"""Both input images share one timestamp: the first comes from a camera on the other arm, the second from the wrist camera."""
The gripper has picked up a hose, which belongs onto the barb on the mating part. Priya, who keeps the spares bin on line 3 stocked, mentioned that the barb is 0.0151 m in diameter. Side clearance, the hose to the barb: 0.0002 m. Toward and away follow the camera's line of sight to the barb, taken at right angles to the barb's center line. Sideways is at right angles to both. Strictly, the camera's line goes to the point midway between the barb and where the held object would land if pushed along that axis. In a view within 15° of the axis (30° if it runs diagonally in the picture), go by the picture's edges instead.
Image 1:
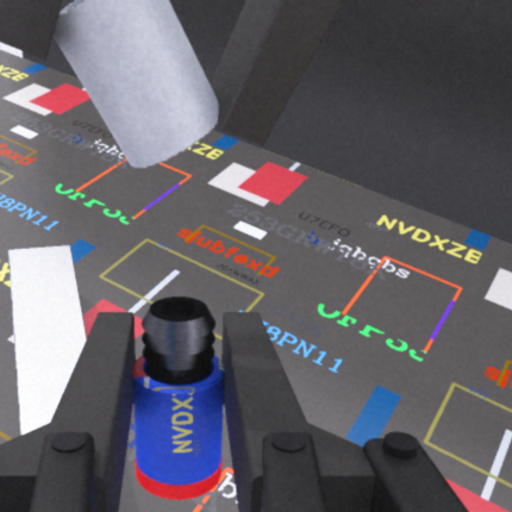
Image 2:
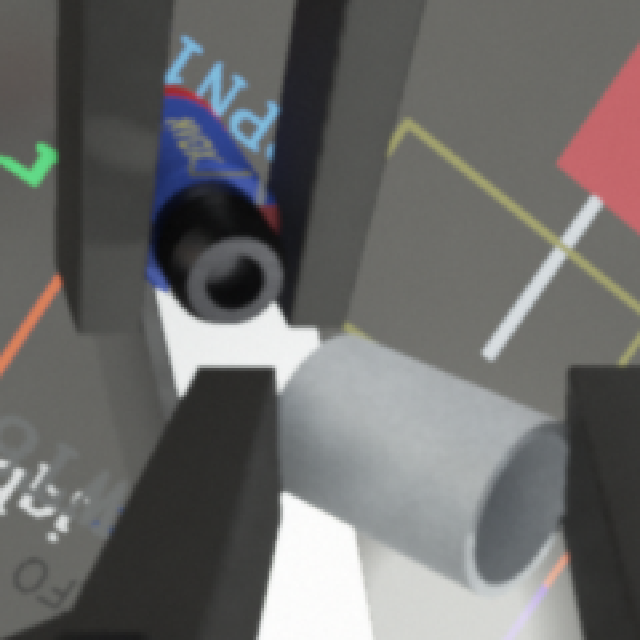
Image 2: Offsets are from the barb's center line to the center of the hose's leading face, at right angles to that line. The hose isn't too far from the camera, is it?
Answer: No, it isn't.
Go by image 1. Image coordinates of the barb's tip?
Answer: [178, 308]
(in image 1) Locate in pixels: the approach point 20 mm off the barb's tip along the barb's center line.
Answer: [178, 210]
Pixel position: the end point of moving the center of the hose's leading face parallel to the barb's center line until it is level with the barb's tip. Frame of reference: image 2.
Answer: [239, 274]
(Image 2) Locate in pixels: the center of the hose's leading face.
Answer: [325, 417]
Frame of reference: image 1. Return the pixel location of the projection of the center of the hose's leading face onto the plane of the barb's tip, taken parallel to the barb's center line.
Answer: [176, 310]
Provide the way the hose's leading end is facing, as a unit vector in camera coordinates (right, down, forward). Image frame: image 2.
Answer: [-0.77, -0.37, 0.53]
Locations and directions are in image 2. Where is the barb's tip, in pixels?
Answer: [235, 282]
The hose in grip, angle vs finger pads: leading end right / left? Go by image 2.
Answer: Left
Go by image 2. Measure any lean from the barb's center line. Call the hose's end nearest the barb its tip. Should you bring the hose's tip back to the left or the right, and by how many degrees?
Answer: The right, 27°
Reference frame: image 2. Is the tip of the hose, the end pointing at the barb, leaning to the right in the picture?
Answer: No
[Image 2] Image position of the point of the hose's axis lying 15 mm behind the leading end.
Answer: [437, 470]
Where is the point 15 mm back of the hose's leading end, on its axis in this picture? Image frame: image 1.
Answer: [131, 55]
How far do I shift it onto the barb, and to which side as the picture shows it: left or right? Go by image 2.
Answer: 0.9 mm to the left
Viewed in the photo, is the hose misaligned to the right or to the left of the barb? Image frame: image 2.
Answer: Right
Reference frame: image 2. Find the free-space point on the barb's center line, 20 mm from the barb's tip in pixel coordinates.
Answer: [283, 363]
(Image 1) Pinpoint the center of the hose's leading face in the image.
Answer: [176, 138]
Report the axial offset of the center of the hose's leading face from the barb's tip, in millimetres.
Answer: 33.0
